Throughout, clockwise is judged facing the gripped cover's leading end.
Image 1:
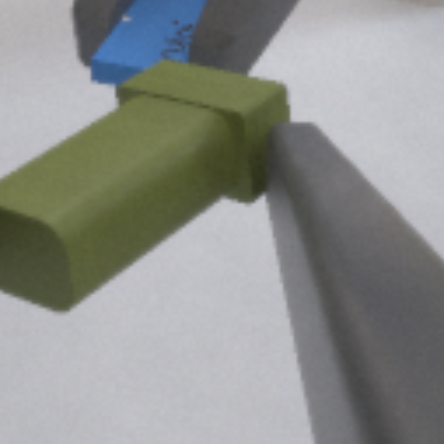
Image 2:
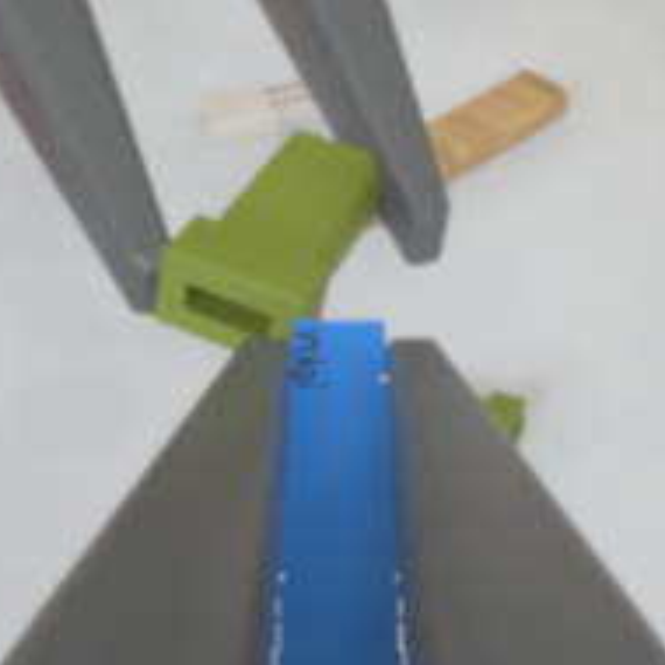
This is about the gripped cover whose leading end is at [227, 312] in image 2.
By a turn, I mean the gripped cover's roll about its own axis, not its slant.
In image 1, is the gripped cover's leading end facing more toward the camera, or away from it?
Away
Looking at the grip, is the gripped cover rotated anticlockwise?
No
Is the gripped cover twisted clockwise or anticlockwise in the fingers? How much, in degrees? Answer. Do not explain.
Clockwise, 10°
